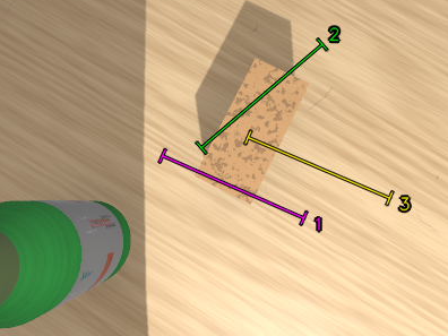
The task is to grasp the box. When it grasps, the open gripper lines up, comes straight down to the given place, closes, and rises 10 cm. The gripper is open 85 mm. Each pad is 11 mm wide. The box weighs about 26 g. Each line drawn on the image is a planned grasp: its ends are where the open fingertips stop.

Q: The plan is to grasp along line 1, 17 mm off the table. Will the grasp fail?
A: No.
